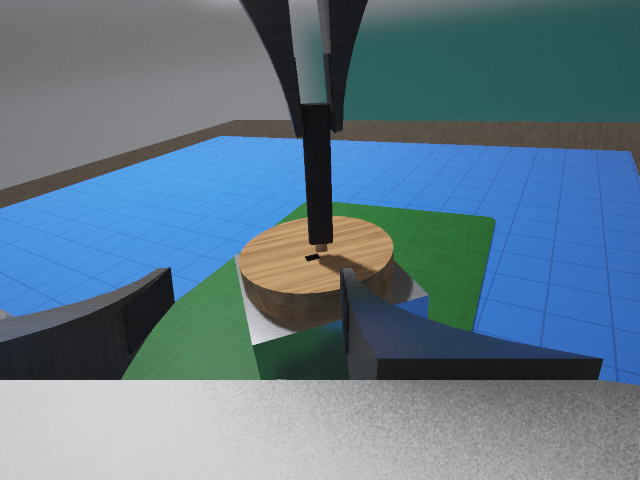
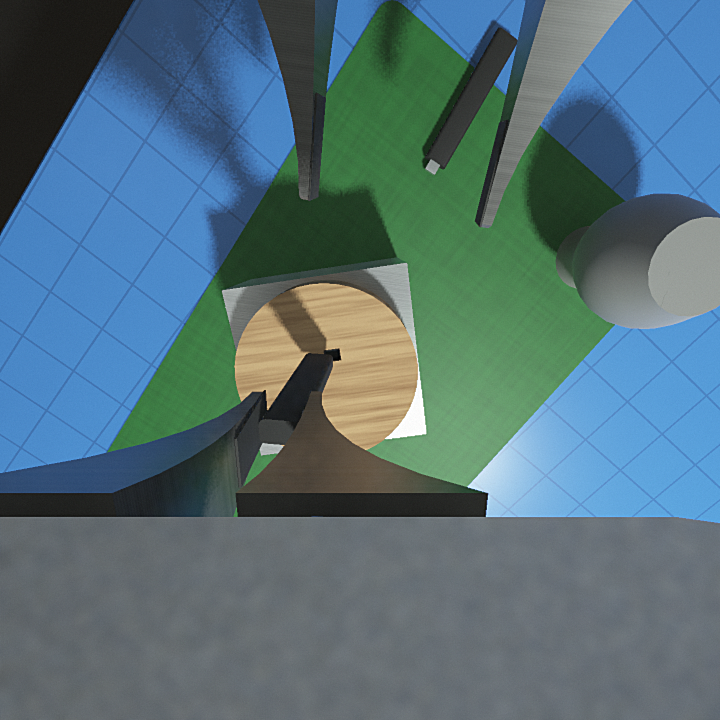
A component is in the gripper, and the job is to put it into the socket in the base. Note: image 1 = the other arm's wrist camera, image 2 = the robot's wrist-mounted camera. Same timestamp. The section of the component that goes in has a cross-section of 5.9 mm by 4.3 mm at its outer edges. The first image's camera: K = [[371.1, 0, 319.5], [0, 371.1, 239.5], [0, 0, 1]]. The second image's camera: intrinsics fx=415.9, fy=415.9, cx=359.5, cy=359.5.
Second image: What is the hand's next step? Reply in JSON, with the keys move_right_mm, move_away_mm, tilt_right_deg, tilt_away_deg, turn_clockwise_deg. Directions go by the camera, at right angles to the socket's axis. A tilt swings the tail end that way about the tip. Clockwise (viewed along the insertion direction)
{"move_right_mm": 4.6, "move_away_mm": -2.0, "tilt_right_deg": 3, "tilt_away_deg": -1, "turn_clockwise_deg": -12}
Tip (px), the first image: (321, 250)
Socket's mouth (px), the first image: (312, 257)
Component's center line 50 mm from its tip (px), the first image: (317, 153)
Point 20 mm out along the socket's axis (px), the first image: (308, 222)
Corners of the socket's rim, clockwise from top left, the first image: (305, 256), (317, 253), (320, 258), (307, 261)
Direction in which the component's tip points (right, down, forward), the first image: [0.04, 0.89, 0.45]
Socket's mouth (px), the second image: (332, 355)
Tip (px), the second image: (320, 358)
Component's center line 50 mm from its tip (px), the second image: (296, 402)
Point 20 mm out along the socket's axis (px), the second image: (329, 369)
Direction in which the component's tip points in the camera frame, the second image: [0.06, -0.29, 0.96]
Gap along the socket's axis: 3.1 mm
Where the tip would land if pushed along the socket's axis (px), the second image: (321, 356)
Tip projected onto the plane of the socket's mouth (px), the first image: (321, 255)
